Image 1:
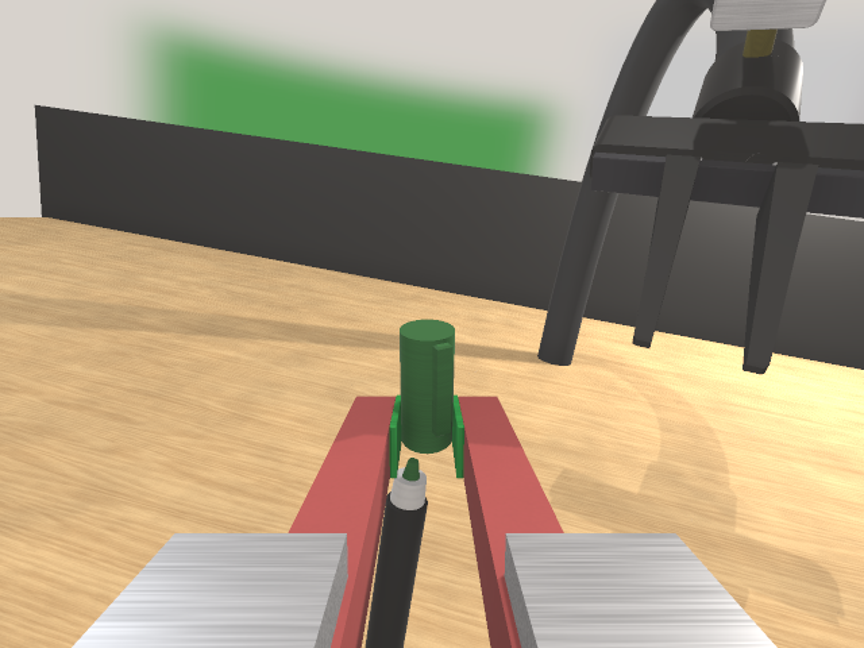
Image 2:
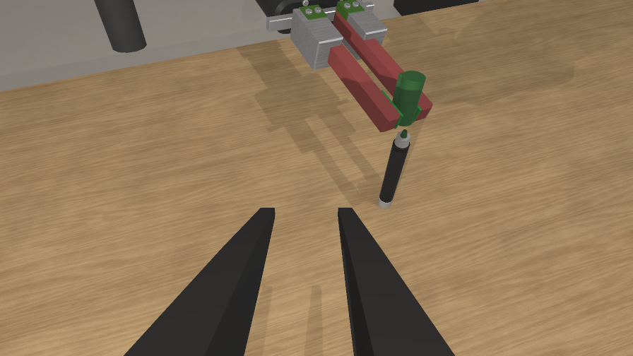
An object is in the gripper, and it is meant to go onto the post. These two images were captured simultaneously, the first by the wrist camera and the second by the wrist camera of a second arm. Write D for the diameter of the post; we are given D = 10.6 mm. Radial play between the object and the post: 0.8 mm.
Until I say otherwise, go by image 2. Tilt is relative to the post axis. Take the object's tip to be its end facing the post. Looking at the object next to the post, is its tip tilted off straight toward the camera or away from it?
Its tip is tilted off toward the camera.

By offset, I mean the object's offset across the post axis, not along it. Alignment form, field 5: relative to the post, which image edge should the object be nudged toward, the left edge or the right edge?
Right edge
